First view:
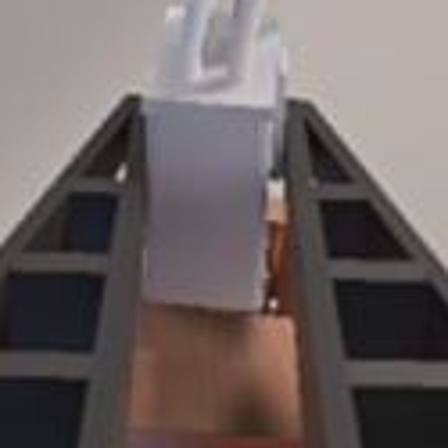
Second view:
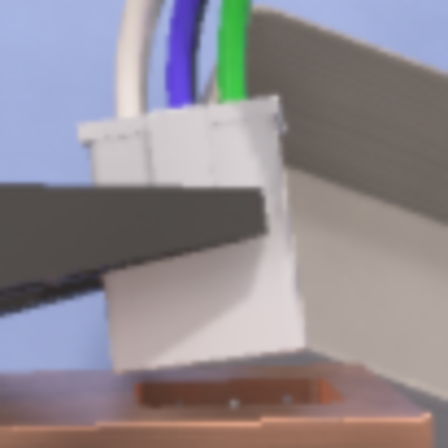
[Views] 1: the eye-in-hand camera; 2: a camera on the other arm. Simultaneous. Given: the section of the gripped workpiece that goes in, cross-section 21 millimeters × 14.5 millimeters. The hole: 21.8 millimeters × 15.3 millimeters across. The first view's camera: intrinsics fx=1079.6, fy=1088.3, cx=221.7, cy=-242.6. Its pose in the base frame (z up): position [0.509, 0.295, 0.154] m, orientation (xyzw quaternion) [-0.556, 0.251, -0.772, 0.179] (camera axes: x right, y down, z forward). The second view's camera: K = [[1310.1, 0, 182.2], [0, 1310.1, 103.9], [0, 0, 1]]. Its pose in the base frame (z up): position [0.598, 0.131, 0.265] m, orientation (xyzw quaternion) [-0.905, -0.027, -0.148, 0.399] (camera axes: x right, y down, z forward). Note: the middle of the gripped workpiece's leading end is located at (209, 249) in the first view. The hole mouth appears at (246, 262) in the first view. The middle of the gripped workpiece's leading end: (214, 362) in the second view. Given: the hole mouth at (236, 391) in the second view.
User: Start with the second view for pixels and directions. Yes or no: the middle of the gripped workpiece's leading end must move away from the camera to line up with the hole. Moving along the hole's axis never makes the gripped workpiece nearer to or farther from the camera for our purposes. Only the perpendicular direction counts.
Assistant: no
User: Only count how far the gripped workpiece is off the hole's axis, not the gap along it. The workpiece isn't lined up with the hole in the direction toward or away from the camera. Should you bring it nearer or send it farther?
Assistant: Nearer
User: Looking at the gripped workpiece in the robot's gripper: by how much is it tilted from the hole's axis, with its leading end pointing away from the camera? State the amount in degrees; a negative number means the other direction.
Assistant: -9.1
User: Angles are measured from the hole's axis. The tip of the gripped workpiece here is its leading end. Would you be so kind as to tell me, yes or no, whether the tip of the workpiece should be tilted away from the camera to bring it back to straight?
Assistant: Yes
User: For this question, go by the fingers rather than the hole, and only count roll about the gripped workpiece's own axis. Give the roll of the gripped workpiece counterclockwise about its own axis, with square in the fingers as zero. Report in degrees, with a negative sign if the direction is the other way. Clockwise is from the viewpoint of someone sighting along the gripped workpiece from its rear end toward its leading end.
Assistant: -4.9
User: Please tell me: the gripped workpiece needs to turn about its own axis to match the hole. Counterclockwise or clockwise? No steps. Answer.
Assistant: counterclockwise
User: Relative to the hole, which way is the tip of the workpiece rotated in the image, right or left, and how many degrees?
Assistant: Right, 6.6 degrees
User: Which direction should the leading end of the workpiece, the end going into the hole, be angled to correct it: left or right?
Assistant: left
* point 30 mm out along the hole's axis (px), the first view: (291, 46)
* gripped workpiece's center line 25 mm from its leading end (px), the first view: (215, 73)
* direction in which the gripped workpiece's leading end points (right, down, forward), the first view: [-0.03, 0.97, 0.23]
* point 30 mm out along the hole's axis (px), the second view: (233, 114)
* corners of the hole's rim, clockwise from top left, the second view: (133, 381), (323, 377), (350, 402), (138, 408)
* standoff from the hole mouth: 2.3 mm
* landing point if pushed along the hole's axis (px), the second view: (214, 382)
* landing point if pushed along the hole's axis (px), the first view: (206, 265)
